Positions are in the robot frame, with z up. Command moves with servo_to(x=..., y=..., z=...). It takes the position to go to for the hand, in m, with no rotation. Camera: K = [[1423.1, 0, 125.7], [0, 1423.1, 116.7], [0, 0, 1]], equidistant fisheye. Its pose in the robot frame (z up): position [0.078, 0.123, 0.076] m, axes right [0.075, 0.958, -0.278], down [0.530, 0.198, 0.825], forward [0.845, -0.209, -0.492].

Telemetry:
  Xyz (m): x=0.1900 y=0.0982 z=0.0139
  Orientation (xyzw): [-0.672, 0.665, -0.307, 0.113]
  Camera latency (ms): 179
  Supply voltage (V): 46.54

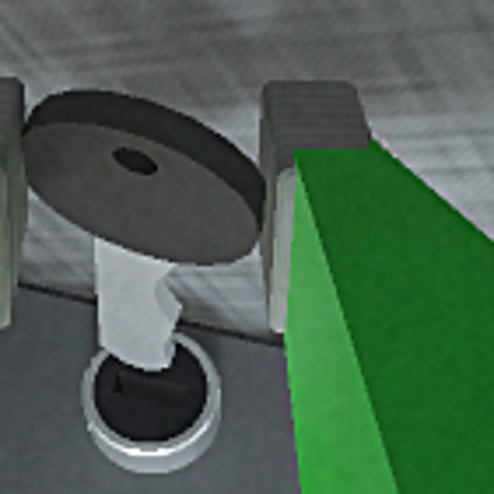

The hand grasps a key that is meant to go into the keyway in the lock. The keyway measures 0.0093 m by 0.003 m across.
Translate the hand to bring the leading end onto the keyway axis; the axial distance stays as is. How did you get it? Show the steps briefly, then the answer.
Now at x=0.1900 y=0.0982 z=0.0139
Move by x=0.0000 y=-0.0003 z=-0.0022
x: 0.1900 + 0.0000 = 0.1900
y: 0.0982 - 0.0003 = 0.0979
z: 0.0139 - 0.0022 = 0.0117
Answer: servo_to(x=0.1900, y=0.0979, z=0.0117)
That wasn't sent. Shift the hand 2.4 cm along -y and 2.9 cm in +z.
servo_to(x=0.1900, y=0.0742, z=0.0429)
